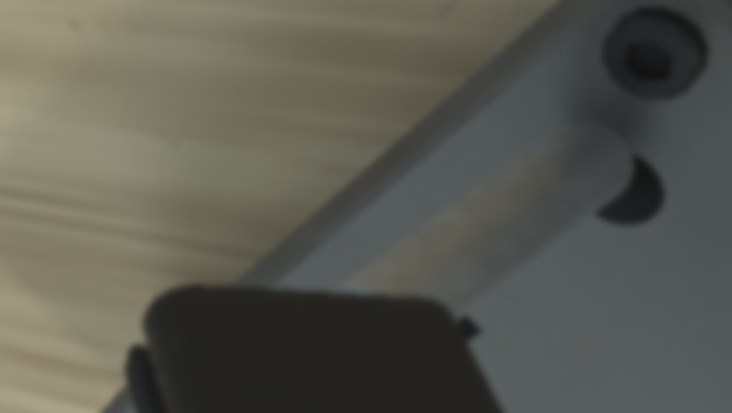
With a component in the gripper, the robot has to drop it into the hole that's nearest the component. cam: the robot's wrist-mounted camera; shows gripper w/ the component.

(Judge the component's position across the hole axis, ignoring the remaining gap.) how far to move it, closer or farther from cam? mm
farther, 2.4 mm
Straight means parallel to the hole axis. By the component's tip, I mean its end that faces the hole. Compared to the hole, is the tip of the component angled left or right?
Right.
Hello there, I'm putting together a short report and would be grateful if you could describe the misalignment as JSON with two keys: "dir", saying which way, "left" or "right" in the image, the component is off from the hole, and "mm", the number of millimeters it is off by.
{"dir": "left", "mm": 2.6}
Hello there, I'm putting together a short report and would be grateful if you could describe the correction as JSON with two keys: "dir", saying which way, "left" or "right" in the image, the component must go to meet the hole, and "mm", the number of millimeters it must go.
{"dir": "right", "mm": 2.6}
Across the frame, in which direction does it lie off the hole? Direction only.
left
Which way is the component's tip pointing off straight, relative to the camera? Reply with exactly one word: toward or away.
away
